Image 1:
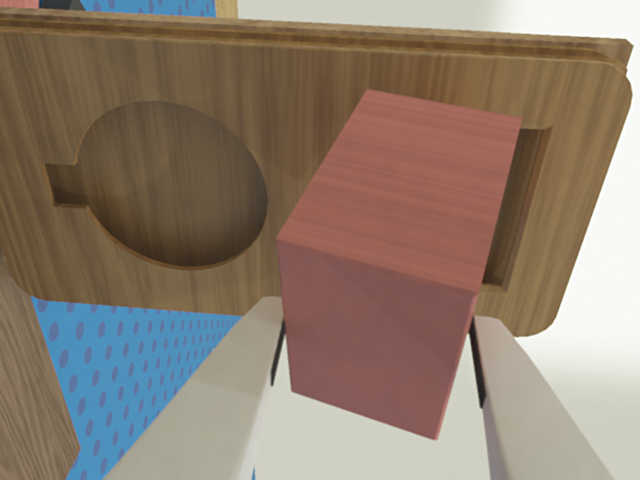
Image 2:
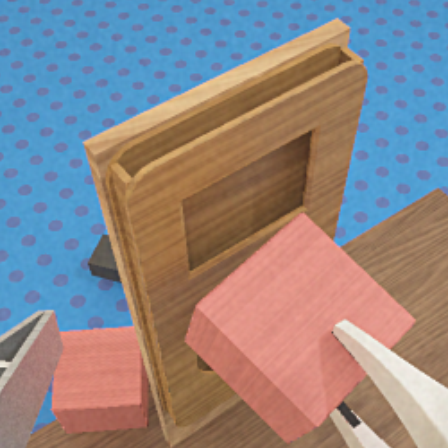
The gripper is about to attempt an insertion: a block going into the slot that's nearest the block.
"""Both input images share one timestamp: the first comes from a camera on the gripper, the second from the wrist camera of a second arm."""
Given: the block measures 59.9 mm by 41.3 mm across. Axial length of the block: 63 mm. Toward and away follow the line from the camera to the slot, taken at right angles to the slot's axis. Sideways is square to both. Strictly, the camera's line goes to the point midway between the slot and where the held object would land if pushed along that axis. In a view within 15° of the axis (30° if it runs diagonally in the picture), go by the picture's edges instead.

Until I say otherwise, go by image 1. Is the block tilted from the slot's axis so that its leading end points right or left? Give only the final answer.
Right
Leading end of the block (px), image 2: (240, 277)
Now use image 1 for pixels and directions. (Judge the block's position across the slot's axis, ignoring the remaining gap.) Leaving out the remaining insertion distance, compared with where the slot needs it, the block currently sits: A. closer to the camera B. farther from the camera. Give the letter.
A
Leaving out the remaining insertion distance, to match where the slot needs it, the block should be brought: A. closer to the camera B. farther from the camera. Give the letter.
B
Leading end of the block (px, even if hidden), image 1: (429, 188)
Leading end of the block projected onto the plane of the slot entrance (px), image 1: (425, 158)
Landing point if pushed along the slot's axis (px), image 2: (213, 248)
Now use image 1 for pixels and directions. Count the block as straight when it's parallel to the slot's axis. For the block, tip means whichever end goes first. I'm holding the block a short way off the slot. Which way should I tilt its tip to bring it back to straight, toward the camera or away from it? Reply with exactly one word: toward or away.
away
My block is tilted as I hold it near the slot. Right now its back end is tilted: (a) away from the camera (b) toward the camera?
a
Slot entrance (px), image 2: (251, 206)
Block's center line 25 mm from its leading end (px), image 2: (283, 320)
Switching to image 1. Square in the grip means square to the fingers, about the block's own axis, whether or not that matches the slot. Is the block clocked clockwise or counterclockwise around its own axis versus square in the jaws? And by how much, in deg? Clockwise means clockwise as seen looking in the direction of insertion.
Counterclockwise, 2°
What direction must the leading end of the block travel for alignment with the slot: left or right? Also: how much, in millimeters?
Right, 6.7 mm
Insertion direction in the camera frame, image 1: [0.08, -0.57, 0.81]
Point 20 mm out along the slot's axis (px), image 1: (461, 246)
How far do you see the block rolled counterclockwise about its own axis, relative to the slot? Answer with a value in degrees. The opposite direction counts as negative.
0
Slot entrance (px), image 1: (455, 212)
